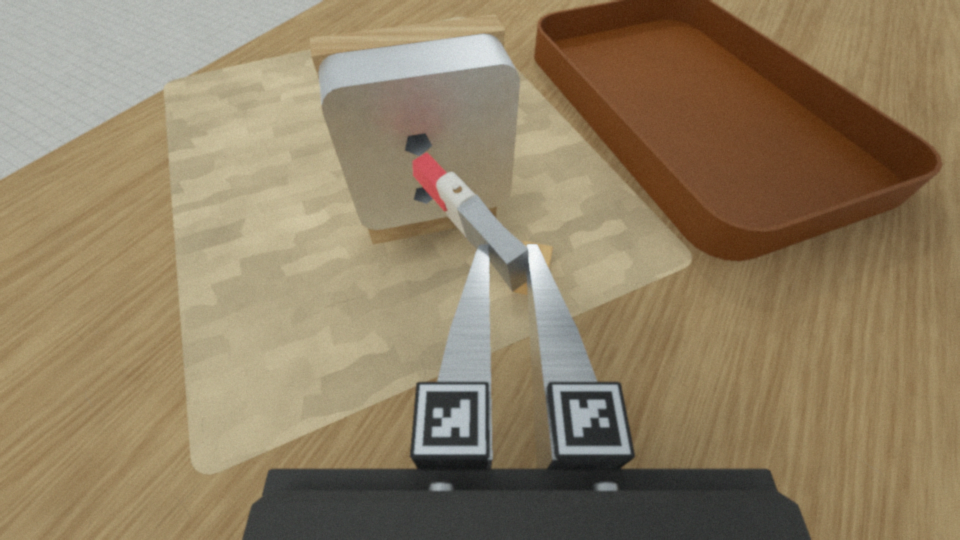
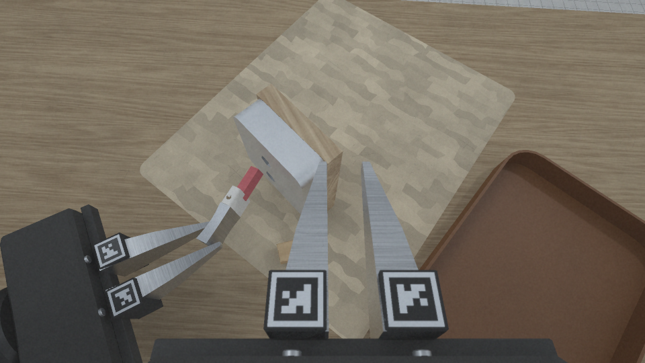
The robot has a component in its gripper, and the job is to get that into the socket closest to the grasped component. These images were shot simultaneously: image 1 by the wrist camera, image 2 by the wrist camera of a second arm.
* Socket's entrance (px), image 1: (418, 144)
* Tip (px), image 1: (422, 164)
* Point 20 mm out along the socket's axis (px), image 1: (427, 178)
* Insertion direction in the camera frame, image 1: [-0.26, -0.79, 0.56]
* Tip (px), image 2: (256, 170)
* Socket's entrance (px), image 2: (265, 161)
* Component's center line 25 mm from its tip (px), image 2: (238, 199)
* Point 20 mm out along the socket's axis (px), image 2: (244, 178)
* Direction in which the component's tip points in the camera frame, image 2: [0.46, -0.82, 0.36]
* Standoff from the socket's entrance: 9 mm
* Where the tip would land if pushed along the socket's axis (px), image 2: (266, 163)
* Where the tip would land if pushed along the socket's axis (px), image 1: (418, 150)
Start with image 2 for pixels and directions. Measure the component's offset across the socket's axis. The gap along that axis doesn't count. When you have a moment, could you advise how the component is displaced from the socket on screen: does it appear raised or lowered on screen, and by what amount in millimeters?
Lowered, 1 mm
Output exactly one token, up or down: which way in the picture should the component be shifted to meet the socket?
up
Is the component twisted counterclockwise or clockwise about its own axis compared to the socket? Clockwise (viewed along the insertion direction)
Counterclockwise
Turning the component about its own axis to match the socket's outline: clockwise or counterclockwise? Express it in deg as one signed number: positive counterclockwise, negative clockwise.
-11
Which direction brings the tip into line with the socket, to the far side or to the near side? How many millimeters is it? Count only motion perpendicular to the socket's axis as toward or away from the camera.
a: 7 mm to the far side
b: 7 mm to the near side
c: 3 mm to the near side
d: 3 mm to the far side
c
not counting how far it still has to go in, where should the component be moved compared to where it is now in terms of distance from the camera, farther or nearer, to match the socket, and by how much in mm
nearer, 3 mm
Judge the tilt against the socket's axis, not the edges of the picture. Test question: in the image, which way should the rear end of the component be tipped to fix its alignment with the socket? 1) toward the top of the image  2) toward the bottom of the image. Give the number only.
1
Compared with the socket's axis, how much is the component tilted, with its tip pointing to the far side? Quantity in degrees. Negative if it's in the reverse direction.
9
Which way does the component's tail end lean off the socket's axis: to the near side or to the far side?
Near side
